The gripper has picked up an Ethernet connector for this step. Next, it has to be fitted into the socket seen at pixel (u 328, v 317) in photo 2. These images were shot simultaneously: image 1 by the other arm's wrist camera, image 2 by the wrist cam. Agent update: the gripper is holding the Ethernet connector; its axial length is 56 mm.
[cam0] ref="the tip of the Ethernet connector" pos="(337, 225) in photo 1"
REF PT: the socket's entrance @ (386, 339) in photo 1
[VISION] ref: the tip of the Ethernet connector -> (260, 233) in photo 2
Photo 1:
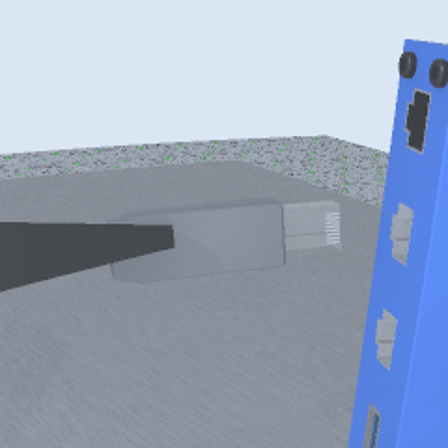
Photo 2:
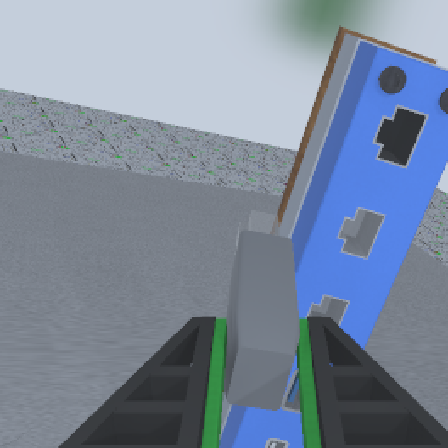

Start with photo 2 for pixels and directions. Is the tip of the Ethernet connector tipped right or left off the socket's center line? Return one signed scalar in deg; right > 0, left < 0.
4
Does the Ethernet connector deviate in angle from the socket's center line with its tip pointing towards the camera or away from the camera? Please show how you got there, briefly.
If it were straight, the Ethernet connector would be seen about 20° from end-on
It's seen about 26° from end-on
Its back end leans 26 - 20 = 6° away from the camera, so its tip points towards the camera
Final answer: Towards
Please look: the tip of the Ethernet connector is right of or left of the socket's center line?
Left
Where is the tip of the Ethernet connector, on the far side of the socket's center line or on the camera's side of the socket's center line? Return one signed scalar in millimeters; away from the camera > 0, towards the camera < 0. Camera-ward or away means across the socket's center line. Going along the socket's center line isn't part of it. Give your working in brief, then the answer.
Photo 2: tip at (260, 233), socket at (328, 317)
Photo 1: tip at (337, 225), socket at (386, 339)
Let g be the gap along the axis, d the offset away from photo 2's camera, and s the offset to the right in photo 2
s ≈ -12.0 mm
In photo 2 it looks -24.7 mm out along the axis: 0.49 g + 0.87 d + 0.06 s = -24.7
In photo 1 it looks 11.3 mm out along the axis: 0.91 g - 0.06 d - 0.41 s = 11.3
Solving: g = 5.0 mm, d = -30.4 mm
Final answer: -30.4
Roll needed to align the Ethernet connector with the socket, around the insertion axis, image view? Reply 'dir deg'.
cw 6
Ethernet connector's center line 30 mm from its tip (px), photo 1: (217, 237)
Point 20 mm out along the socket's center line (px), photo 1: (304, 341)
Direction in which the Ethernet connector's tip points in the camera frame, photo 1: [0.95, -0.12, 0.29]
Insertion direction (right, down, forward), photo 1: [0.94, -0.01, 0.34]
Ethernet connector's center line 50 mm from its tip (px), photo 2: (259, 359)
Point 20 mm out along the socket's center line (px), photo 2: (340, 355)
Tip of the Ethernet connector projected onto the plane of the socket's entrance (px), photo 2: (259, 226)
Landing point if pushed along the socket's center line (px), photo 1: (356, 225)
